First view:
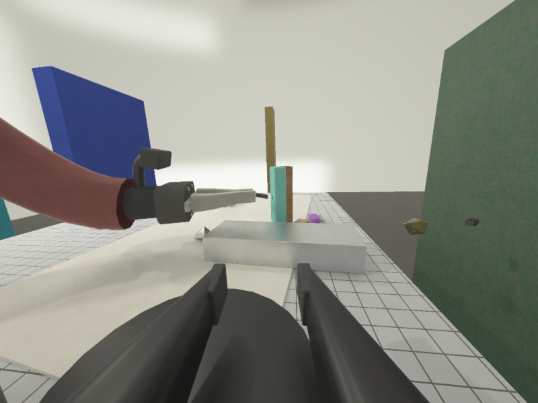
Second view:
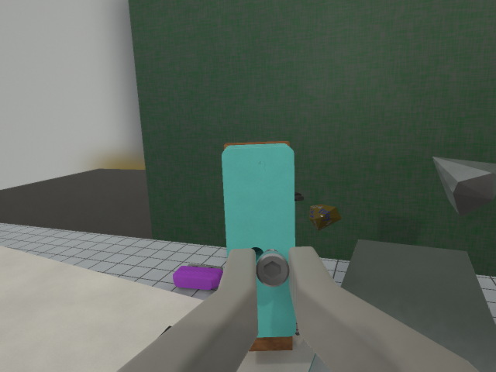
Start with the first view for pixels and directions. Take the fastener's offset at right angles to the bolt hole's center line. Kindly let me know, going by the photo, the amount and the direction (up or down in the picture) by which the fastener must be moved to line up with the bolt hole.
Down, 1.5 mm
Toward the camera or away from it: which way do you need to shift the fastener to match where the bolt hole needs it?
Away
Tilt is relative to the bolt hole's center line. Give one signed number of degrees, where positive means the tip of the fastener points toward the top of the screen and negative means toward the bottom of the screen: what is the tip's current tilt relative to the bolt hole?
-14
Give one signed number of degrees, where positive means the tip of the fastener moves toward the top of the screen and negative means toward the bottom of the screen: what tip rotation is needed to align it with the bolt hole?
14
